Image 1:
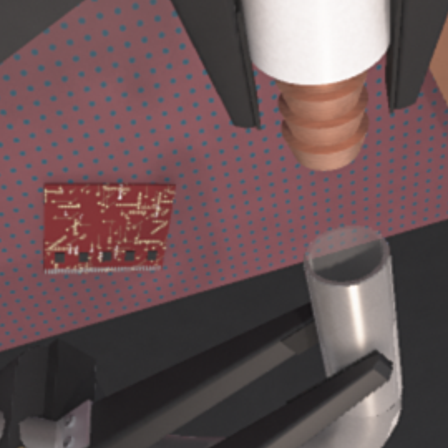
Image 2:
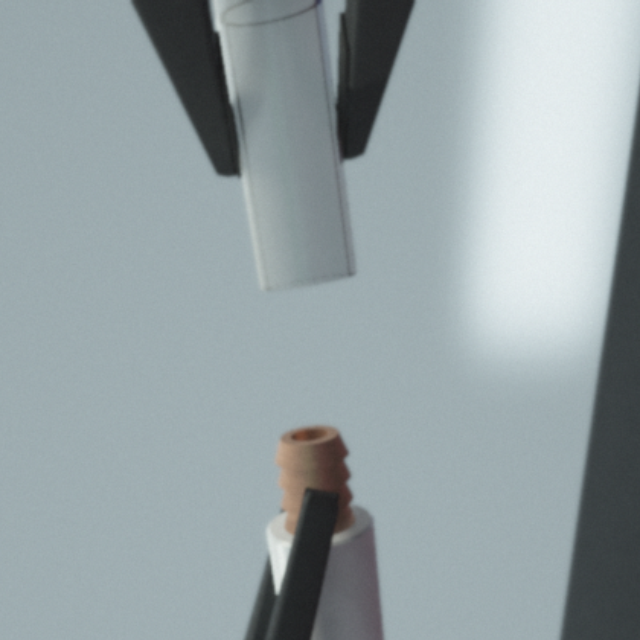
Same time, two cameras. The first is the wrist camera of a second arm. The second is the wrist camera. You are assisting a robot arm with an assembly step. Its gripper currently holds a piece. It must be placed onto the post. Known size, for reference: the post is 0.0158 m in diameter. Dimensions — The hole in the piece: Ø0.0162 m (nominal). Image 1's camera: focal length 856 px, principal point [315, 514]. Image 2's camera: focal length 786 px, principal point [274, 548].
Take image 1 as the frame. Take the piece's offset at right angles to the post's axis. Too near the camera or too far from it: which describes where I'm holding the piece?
Too far from it.
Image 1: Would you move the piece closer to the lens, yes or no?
Yes
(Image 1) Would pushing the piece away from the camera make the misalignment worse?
Yes
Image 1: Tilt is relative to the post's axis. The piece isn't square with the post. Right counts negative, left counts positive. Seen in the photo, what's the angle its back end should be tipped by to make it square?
4°
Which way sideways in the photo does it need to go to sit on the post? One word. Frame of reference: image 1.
left
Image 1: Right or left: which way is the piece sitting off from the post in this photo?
right
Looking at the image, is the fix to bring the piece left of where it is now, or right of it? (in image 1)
The fix is to bring it left.
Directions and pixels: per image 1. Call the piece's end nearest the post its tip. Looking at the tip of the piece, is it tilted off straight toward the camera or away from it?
Away
